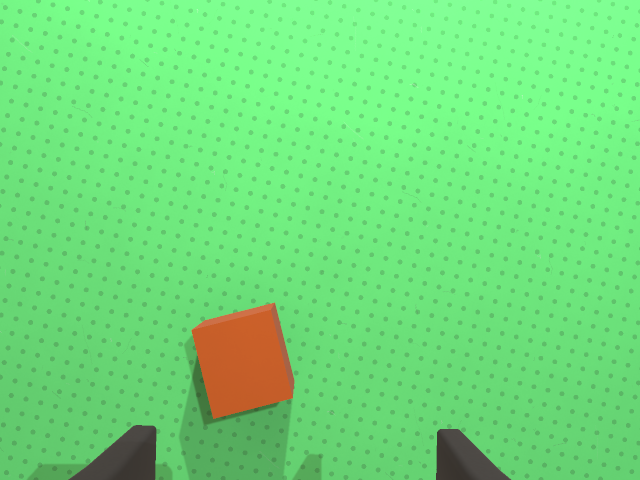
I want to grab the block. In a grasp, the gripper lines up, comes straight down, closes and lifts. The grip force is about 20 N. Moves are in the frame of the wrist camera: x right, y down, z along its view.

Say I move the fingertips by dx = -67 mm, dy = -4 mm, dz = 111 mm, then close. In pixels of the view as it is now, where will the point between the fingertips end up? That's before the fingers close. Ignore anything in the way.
(182, 356)

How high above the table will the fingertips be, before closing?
14 mm

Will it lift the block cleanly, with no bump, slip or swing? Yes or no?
No
